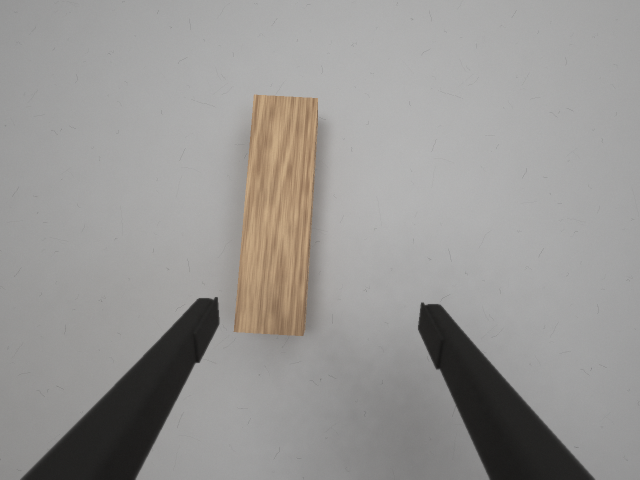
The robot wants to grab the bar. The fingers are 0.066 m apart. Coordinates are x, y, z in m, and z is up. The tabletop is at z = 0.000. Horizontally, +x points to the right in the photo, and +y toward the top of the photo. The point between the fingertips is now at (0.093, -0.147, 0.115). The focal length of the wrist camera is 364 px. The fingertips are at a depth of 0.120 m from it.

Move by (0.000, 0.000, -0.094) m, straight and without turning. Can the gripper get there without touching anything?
No.
